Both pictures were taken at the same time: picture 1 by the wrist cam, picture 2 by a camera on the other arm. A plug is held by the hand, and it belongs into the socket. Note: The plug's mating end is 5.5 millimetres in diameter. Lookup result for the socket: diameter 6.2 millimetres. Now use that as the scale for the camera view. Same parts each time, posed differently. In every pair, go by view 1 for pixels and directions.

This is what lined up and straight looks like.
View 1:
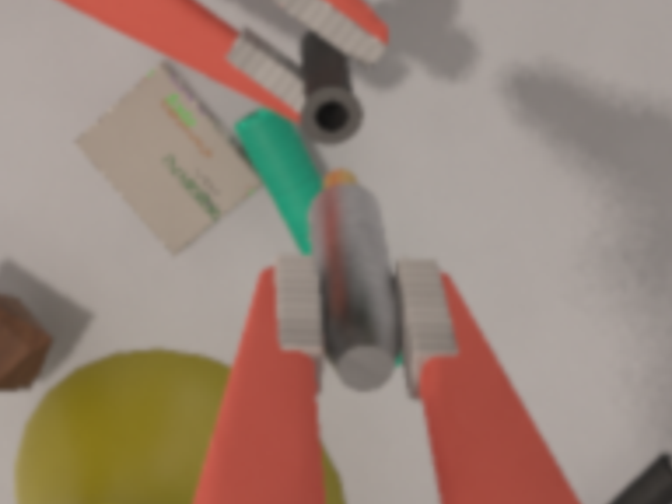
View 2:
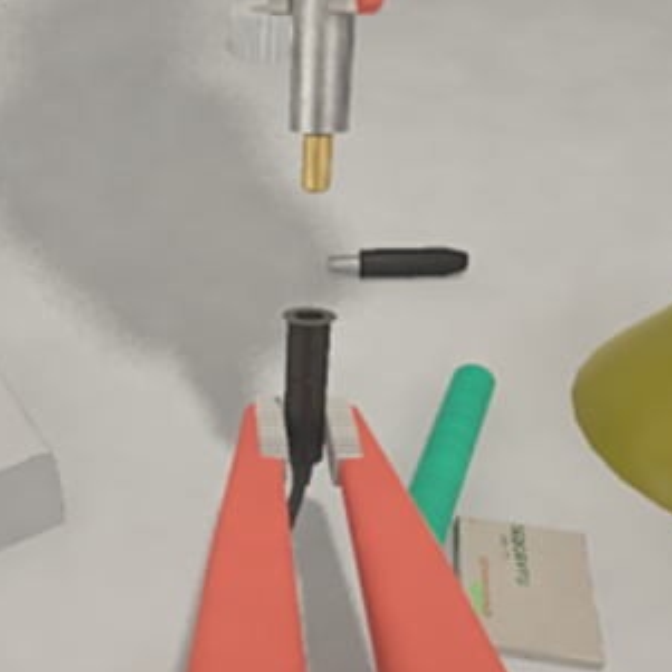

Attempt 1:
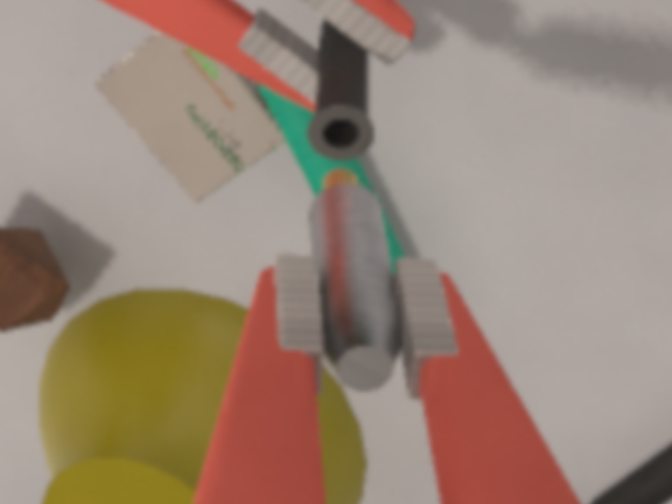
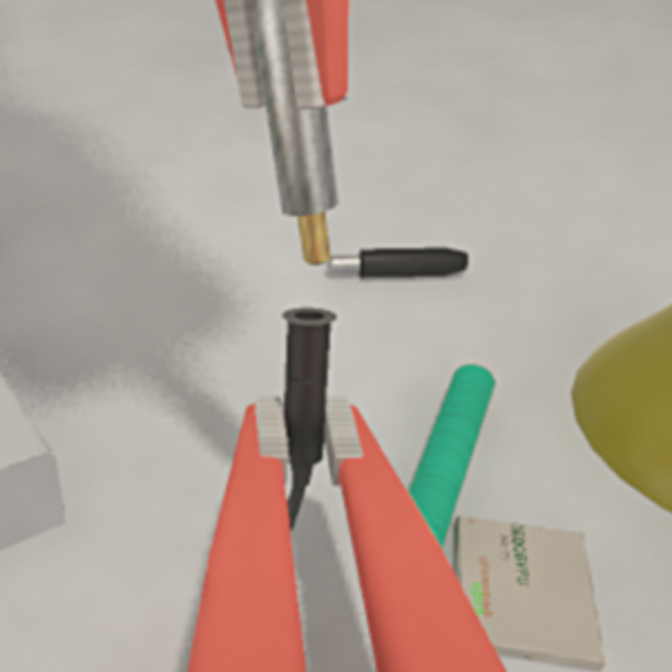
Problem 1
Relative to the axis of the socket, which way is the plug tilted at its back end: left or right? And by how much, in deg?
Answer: Right, 4°

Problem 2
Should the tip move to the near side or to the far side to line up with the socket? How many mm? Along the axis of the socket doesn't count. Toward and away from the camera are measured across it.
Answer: Near side, 1.7 mm

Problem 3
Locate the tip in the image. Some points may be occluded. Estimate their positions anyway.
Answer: (340, 181)

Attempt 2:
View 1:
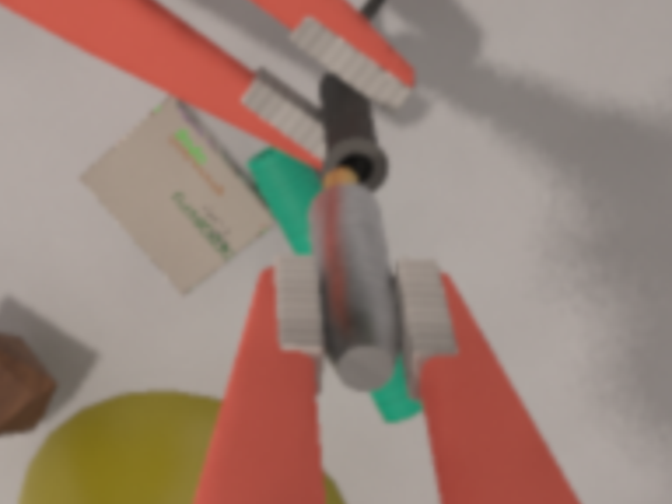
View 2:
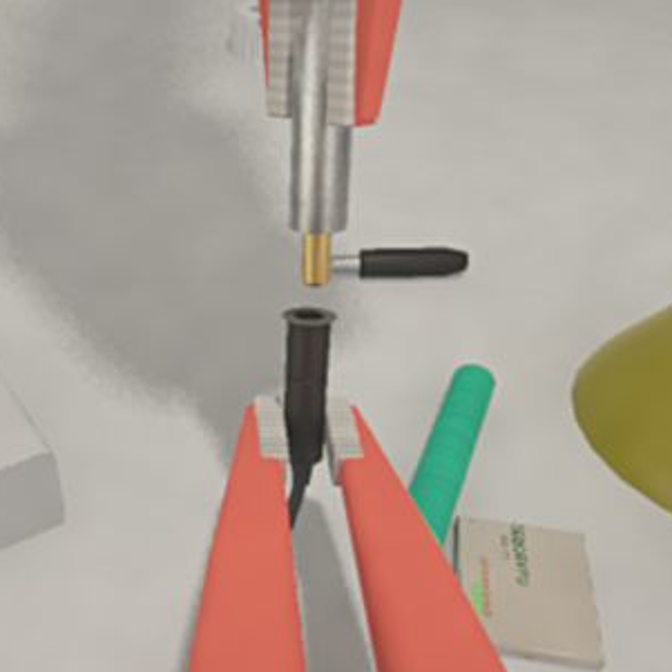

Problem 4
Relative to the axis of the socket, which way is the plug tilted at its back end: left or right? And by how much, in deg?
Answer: 0°

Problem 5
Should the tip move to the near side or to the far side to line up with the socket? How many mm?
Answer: Far side, 2.2 mm

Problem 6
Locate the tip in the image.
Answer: (340, 181)

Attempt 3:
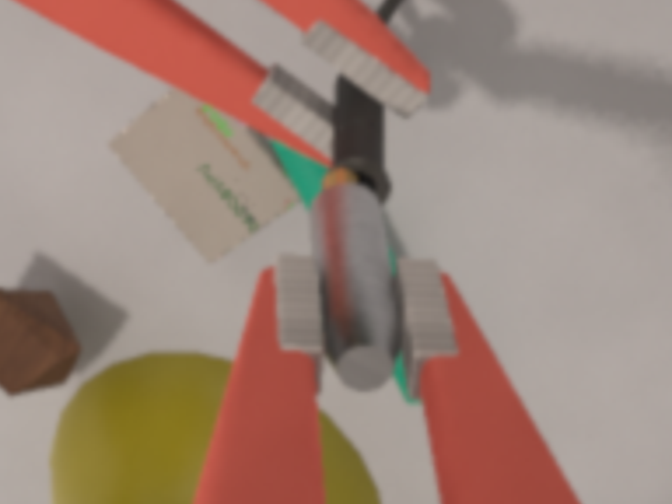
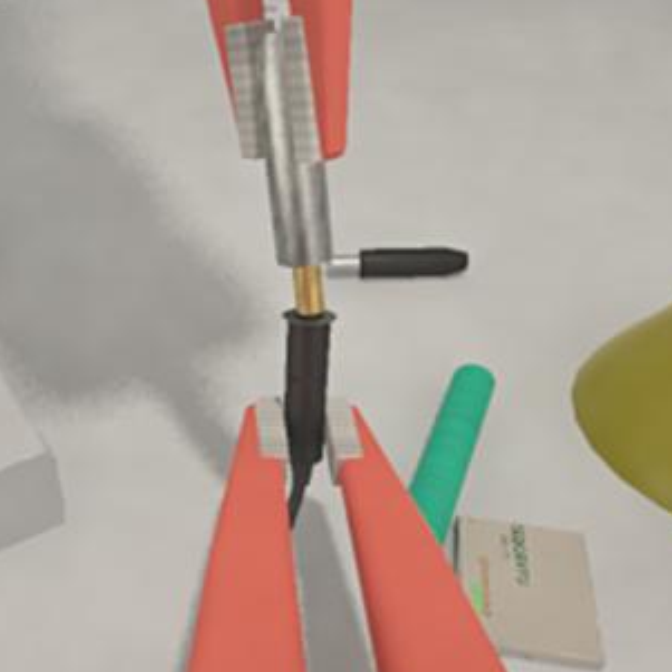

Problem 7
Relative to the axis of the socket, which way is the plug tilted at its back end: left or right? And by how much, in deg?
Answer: Right, 5°

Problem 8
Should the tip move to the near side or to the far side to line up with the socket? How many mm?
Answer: Far side, 2.0 mm

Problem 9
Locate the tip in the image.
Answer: (340, 181)

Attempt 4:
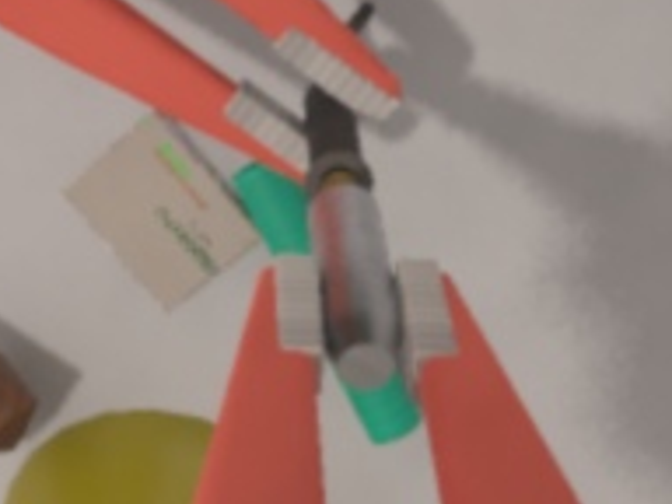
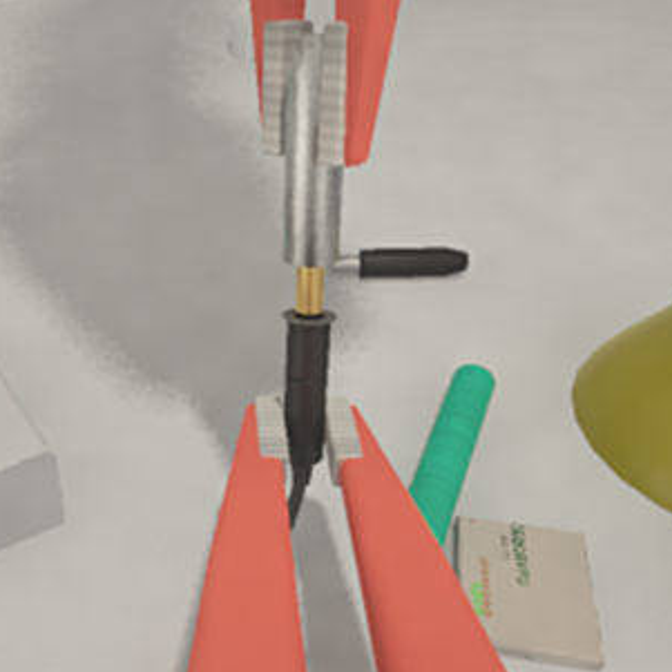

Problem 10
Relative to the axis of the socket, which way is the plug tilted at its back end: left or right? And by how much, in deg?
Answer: 0°

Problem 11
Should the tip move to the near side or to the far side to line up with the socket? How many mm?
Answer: Far side, 0.1 mm

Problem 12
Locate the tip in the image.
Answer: (339, 183)

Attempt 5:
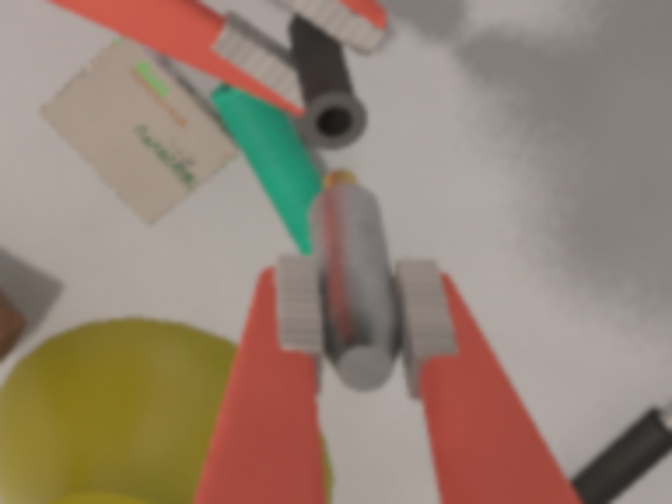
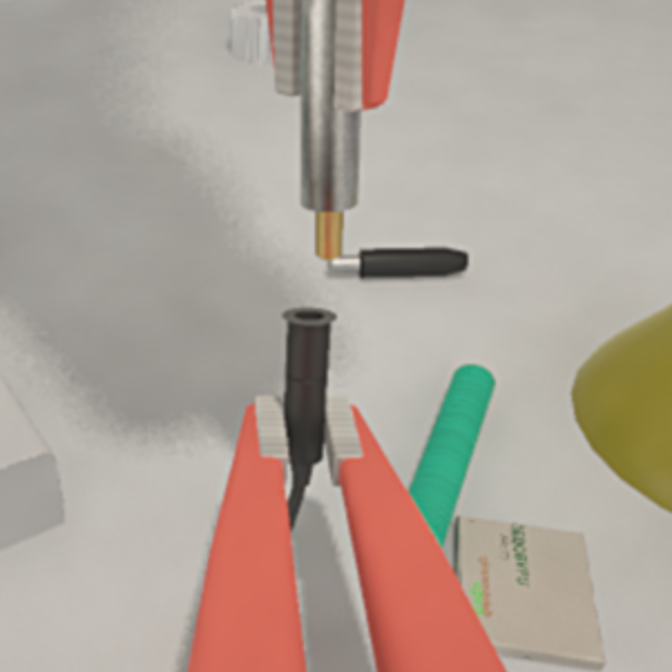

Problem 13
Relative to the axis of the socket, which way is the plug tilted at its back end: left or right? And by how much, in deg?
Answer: Left, 2°

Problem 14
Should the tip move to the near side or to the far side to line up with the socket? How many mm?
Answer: Near side, 3.8 mm

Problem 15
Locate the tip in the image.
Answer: (340, 181)
